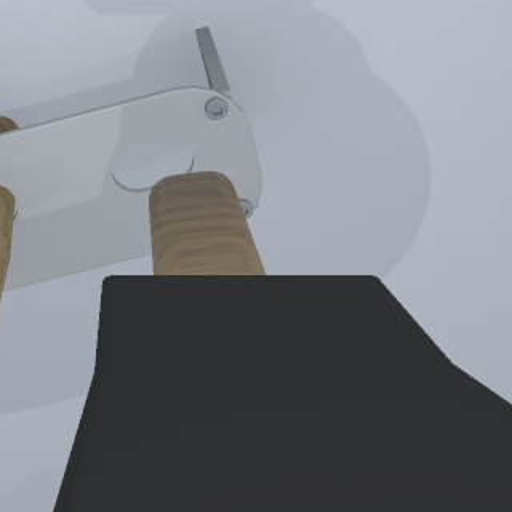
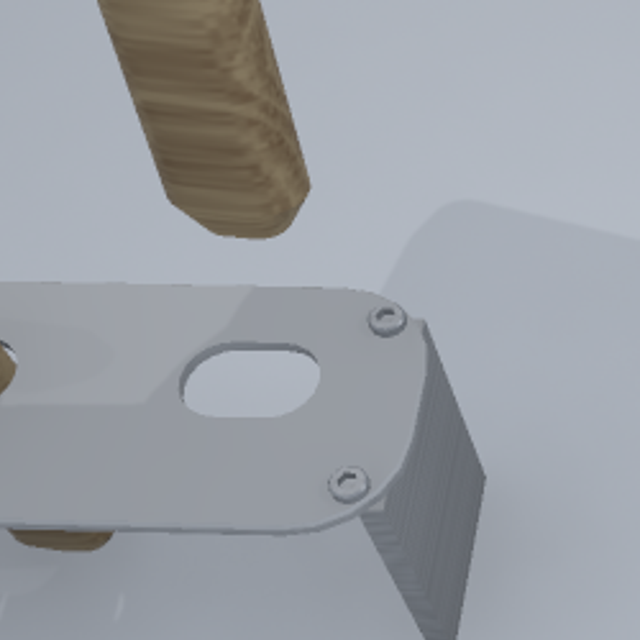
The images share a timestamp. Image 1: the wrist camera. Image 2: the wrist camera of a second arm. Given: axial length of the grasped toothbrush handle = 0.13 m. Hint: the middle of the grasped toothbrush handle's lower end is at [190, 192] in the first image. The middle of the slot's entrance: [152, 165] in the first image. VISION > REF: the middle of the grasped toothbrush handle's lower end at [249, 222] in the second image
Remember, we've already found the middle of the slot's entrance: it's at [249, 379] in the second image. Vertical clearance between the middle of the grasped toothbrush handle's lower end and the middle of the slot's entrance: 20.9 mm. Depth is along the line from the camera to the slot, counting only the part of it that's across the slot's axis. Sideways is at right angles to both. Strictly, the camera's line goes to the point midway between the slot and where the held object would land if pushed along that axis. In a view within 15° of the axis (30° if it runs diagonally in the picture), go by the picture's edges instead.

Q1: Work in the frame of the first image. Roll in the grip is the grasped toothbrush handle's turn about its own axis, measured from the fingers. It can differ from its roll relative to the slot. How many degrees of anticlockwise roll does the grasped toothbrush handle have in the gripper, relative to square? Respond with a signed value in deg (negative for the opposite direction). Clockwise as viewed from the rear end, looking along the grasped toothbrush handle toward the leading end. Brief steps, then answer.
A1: Across its leading end, its midline runs from [165, 196] to [216, 189]
Square in the fingers, that would run from [165, 192] to [216, 192]
So it's rolled about 8° anticlockwise
Final answer: +8

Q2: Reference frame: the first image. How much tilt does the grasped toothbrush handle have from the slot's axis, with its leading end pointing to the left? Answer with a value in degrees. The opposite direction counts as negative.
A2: -1

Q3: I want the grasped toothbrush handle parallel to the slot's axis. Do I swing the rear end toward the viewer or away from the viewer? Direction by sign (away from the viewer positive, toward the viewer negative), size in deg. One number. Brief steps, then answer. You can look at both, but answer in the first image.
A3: If it were straight, the grasped toothbrush handle would be seen about 31° from end-on
It's seen about 17° from end-on
Its rear end leans 31 - 17 = 14° toward the viewer, so its leading end points away from the viewer
Final answer: +14

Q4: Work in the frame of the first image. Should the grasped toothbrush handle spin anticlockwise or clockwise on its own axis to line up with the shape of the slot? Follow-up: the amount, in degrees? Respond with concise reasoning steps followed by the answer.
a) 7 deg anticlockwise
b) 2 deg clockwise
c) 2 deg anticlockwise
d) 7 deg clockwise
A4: Across its leading end, its midline runs from [165, 196] to [216, 189]
Matched to the slot, that would run from [166, 199] to [215, 186]
So it's rolled about 7° clockwise
Final answer: a

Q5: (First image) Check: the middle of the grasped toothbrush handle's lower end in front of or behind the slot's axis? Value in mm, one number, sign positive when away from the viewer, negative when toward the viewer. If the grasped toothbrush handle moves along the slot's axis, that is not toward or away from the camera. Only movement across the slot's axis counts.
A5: -5.0

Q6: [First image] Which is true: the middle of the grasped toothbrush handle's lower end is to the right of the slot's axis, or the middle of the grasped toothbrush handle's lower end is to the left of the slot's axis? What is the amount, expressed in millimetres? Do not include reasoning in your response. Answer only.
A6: Right, 6.0 mm

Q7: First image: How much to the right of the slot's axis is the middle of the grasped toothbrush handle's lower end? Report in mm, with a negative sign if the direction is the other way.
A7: +6.0

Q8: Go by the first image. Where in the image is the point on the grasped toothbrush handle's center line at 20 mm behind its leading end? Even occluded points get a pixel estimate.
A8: [198, 230]

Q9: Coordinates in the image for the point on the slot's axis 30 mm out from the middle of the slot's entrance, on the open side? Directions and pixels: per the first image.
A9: [166, 252]

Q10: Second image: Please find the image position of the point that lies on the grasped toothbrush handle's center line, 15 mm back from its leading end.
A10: [207, 89]

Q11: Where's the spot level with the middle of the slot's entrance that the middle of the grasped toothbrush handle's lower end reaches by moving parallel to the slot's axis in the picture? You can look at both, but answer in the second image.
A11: [312, 349]

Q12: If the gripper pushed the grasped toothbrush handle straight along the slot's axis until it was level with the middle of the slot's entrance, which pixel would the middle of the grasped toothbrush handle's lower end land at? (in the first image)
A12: [178, 137]
